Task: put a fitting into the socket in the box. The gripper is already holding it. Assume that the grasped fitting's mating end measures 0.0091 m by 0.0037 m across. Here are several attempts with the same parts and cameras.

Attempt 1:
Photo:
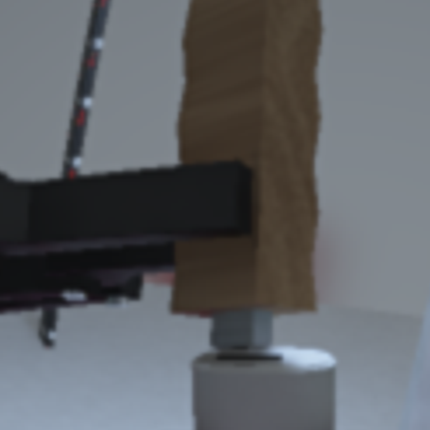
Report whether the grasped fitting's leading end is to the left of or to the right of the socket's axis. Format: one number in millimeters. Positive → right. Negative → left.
-1.2
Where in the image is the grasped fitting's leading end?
(240, 347)
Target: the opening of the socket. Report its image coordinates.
(249, 357)
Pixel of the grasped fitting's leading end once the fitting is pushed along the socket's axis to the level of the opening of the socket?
(240, 355)

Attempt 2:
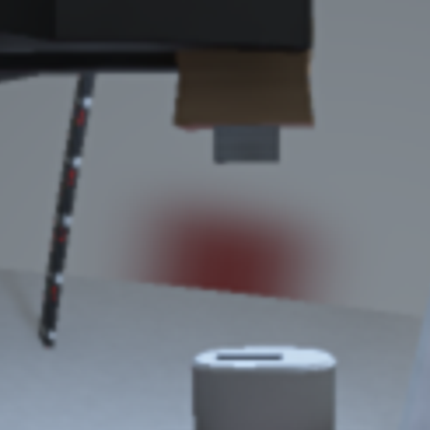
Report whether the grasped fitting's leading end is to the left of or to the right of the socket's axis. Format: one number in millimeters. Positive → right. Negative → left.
0.0
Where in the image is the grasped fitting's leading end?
(246, 162)
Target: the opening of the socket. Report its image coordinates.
(249, 357)
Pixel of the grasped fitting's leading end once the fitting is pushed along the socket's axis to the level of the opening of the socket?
(249, 357)

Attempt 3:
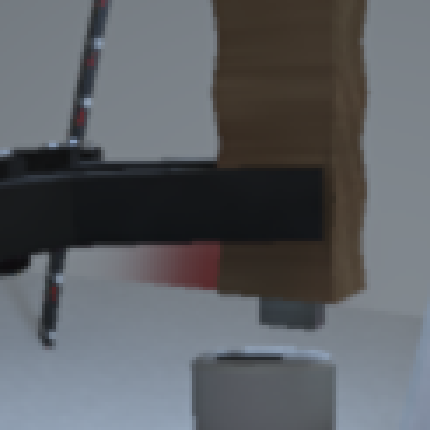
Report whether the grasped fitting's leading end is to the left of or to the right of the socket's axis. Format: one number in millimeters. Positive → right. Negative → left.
+6.3
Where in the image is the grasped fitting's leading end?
(292, 325)
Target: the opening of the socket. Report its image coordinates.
(249, 357)
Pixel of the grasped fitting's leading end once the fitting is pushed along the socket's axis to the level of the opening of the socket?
(292, 350)

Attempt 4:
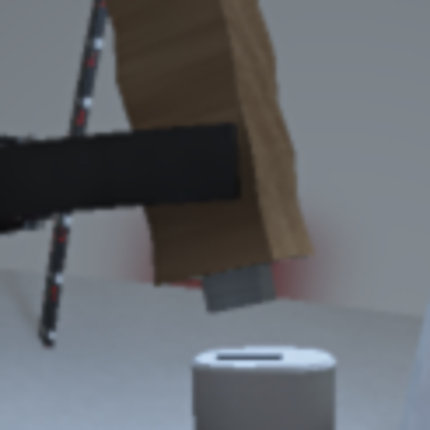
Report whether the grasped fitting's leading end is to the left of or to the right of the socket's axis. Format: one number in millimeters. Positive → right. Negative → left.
-0.8
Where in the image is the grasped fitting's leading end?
(242, 307)
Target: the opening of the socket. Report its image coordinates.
(249, 357)
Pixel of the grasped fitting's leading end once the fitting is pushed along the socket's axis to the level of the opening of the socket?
(243, 364)

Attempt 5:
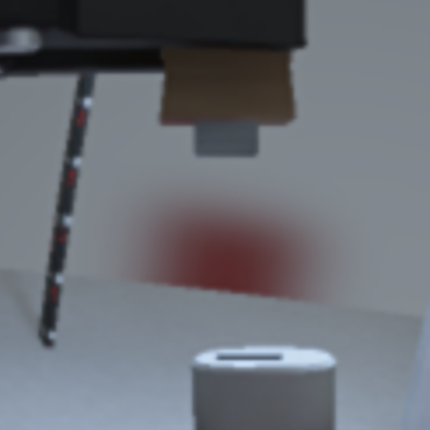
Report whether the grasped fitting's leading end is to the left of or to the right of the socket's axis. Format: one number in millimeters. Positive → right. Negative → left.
-3.0
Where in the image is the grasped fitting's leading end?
(225, 156)
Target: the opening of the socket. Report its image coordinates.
(249, 357)
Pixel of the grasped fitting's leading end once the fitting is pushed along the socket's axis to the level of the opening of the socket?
(228, 353)

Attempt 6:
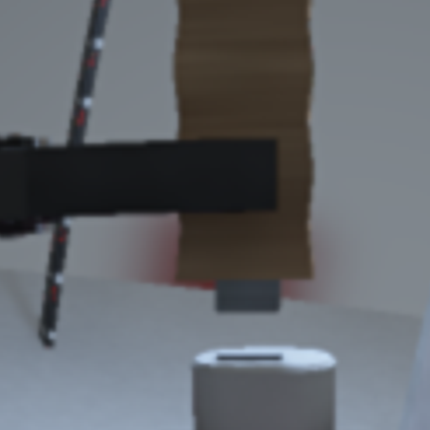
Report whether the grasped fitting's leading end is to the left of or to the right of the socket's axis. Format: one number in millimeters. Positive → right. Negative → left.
0.0
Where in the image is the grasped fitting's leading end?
(248, 311)
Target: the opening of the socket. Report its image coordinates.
(249, 357)
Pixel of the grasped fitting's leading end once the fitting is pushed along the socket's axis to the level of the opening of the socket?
(249, 357)

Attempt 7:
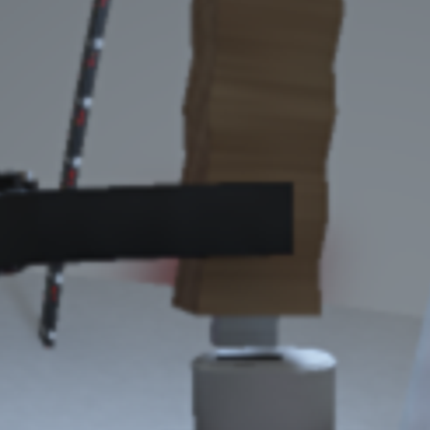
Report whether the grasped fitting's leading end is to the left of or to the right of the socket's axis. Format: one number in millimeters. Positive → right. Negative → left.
-0.8
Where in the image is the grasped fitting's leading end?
(243, 346)
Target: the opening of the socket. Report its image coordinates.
(249, 357)
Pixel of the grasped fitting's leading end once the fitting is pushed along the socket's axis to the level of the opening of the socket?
(243, 355)

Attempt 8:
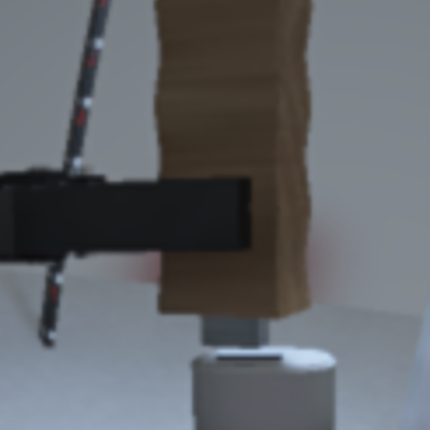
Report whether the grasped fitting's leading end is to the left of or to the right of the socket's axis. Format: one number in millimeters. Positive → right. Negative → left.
-2.0
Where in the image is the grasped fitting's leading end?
(235, 346)
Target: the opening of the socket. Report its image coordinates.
(249, 357)
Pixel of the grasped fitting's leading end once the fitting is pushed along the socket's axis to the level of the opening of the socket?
(235, 357)
